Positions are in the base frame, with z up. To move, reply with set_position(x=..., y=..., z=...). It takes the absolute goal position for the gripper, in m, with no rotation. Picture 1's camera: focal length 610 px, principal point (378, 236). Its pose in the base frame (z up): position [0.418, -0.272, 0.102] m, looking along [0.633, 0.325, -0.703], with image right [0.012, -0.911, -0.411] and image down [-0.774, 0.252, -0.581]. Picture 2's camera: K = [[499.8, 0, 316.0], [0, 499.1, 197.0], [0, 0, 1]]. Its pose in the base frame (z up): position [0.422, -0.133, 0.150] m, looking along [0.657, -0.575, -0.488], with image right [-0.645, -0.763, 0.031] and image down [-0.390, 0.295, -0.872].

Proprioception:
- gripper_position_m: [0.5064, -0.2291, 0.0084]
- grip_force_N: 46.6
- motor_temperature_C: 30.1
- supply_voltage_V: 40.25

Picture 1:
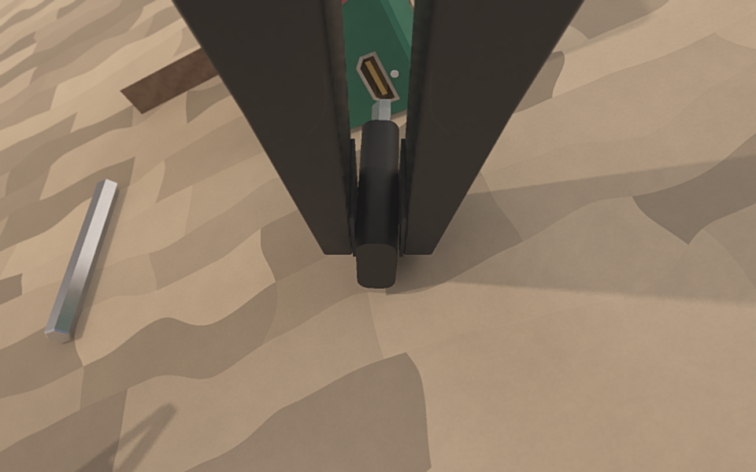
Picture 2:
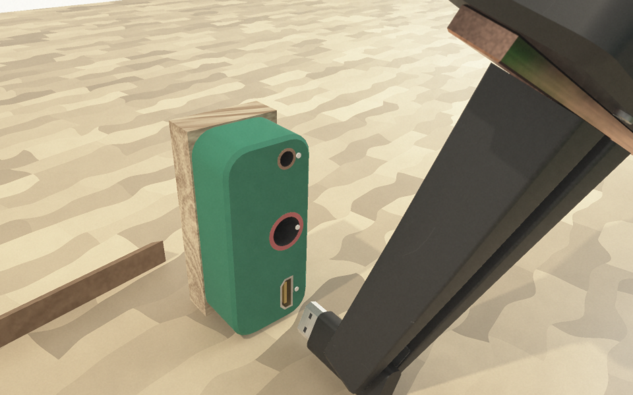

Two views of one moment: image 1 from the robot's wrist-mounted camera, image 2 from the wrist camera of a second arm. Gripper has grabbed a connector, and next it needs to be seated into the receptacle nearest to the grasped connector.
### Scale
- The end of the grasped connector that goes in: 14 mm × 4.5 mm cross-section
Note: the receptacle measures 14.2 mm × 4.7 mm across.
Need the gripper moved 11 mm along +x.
set_position(x=0.5174, y=-0.2291, z=0.0084)
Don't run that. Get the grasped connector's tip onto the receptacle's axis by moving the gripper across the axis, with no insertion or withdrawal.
set_position(x=0.5064, y=-0.2291, z=0.0120)
